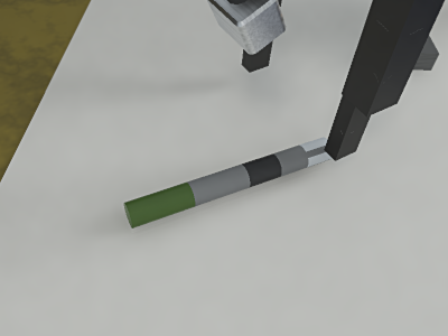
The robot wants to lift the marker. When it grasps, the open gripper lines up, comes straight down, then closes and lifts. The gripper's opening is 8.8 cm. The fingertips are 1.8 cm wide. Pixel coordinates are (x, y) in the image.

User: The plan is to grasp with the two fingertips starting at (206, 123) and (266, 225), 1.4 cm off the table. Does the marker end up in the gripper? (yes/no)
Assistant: no
